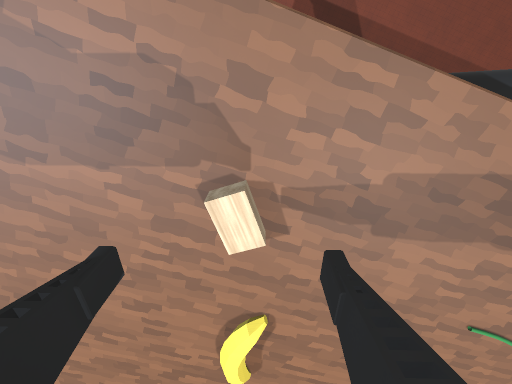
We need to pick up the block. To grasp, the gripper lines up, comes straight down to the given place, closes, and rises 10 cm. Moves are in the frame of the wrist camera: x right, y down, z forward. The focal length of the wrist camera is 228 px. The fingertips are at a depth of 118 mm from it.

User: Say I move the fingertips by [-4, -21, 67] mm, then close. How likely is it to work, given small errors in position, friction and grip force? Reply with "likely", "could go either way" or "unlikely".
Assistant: unlikely

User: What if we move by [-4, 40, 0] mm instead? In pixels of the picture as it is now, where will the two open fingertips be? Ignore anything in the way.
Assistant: [112, 337] and [313, 343]

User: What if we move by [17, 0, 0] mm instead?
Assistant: [153, 260] and [354, 264]
